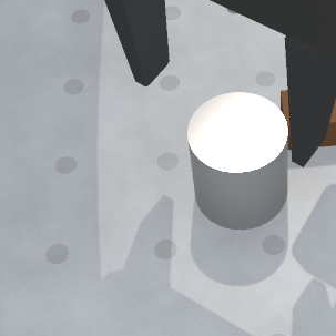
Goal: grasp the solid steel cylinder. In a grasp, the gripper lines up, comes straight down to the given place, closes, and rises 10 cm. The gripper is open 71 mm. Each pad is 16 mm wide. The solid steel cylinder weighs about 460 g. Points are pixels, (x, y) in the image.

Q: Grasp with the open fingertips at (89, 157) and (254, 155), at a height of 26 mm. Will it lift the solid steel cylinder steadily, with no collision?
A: No.
